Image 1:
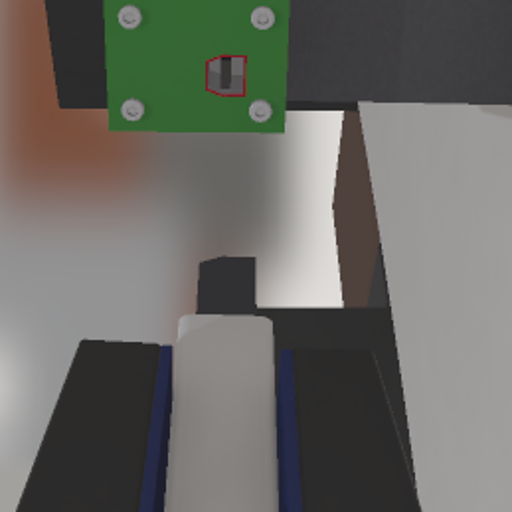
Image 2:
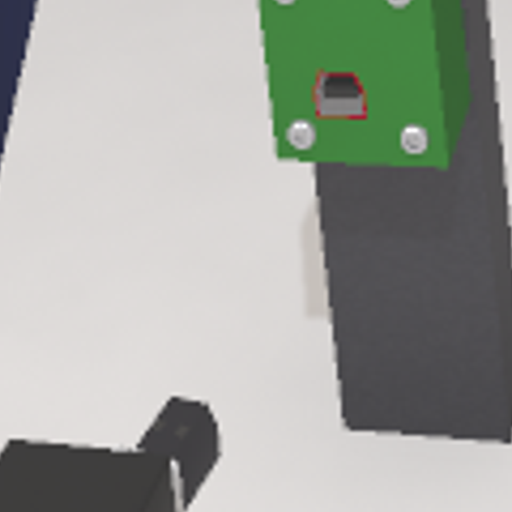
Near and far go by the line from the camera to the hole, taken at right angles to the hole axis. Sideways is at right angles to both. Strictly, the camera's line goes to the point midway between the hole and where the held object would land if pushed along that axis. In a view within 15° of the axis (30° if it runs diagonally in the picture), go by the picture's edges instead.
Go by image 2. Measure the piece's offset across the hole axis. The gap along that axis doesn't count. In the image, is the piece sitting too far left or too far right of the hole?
Right

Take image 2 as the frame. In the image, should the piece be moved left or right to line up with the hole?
Left

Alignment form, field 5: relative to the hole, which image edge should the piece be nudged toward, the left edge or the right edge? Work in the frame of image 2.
Left edge
